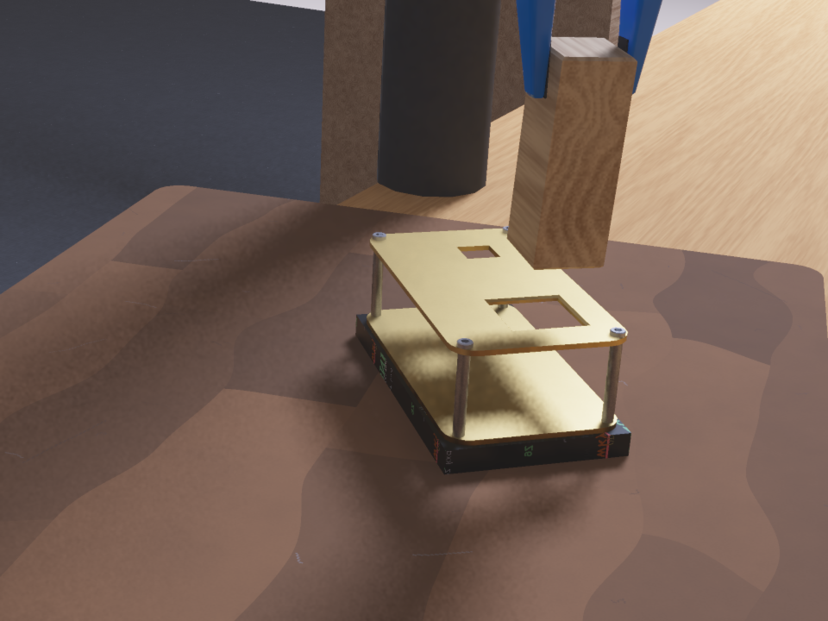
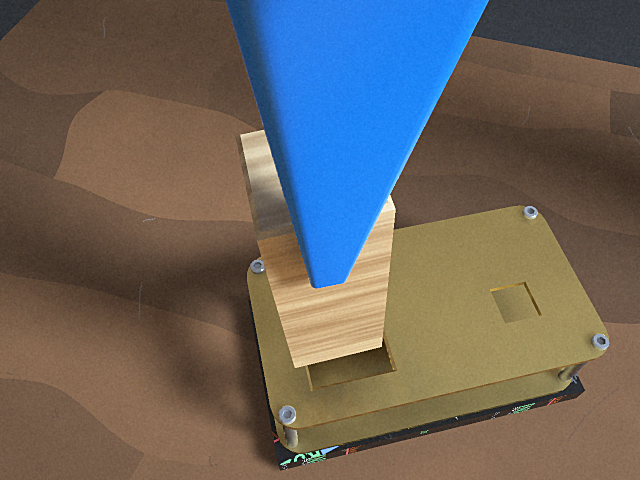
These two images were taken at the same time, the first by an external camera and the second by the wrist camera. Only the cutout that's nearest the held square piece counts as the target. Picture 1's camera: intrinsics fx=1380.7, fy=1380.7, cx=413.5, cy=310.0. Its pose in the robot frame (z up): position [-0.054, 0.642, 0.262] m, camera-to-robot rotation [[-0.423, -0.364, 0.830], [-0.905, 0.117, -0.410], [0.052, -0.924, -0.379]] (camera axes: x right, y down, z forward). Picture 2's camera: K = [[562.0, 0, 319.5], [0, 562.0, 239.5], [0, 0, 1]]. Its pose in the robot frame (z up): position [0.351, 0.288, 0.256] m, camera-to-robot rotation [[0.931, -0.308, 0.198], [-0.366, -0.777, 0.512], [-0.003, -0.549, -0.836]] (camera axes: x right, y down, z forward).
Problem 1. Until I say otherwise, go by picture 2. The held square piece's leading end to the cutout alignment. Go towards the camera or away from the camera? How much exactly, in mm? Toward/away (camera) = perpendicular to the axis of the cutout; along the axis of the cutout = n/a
4 mm away

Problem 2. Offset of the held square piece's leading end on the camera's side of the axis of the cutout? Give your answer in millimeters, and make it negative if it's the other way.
4

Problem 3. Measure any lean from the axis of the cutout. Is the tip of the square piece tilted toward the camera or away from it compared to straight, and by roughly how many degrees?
Away from the camera, 2°

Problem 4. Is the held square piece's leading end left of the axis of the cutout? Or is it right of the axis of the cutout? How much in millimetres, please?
6 mm left

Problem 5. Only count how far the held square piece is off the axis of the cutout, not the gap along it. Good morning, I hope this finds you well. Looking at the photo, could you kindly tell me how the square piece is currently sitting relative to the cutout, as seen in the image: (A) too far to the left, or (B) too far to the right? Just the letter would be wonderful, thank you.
A

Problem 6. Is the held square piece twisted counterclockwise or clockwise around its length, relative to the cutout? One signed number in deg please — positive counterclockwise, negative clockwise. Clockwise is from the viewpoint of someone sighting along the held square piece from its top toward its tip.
0

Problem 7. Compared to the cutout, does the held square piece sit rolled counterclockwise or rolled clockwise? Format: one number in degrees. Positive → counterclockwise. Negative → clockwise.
0

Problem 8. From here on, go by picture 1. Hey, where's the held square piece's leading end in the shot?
[554, 254]

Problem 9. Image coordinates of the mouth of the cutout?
[536, 312]

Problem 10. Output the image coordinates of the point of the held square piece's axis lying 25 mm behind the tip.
[562, 195]

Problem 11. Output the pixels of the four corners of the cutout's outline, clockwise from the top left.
[487, 300], [557, 295], [587, 324], [513, 330]

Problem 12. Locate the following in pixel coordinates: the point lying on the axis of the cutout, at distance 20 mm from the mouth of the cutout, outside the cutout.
[540, 266]

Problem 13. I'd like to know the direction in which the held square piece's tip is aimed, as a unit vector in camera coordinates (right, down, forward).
[-0.09, 0.90, 0.43]

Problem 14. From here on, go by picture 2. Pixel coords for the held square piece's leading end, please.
[328, 318]

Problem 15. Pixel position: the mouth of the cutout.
[343, 339]

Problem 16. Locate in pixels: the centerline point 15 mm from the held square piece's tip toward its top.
[326, 300]

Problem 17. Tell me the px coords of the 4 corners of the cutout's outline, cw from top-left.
[295, 312], [371, 296], [394, 368], [312, 387]

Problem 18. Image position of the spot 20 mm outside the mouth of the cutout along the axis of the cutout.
[345, 317]

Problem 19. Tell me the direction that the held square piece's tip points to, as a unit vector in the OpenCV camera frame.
[0.06, 0.52, 0.85]

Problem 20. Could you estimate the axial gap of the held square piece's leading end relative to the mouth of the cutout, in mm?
27

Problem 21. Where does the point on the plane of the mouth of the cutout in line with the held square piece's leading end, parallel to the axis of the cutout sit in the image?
[327, 349]

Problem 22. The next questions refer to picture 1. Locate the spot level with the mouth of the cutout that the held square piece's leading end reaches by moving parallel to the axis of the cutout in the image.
[547, 318]

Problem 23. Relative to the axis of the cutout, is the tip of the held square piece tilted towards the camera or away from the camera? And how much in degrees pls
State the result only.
3° away
